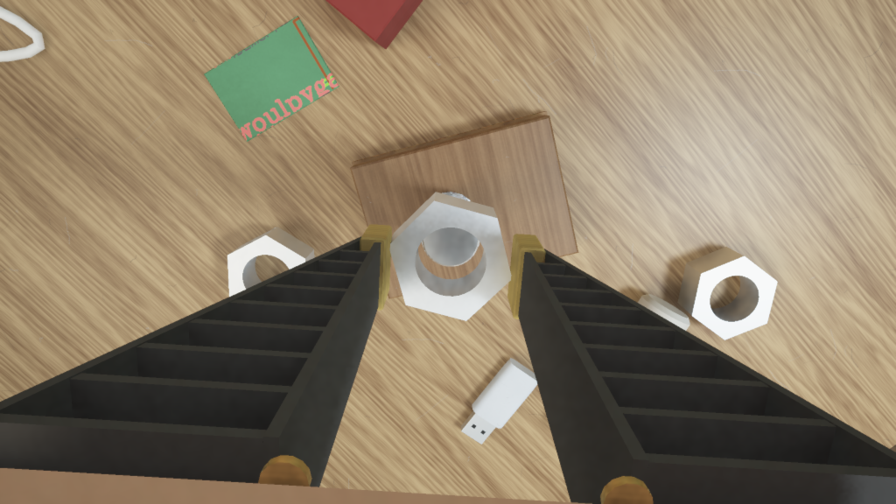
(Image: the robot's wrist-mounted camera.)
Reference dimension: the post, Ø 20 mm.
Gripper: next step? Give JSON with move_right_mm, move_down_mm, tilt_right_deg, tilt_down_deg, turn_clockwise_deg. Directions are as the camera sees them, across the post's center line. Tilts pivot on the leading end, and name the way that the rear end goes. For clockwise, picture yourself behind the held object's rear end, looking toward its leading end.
{"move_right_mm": 0.0, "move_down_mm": 0.1, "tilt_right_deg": 0, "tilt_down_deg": 0, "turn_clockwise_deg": 0}
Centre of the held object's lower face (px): (450, 248)
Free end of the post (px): (450, 239)
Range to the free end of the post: 20.2 cm
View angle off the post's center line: 13 degrees
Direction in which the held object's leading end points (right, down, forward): [0.00, -0.25, 0.97]
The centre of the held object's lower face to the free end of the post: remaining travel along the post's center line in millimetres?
Hard to tell when looking along the axis: probably 0 to 20 mm. A look from the side would help.
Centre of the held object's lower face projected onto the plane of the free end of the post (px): (450, 239)
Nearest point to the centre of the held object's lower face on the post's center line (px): (450, 248)
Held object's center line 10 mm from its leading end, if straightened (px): (450, 256)
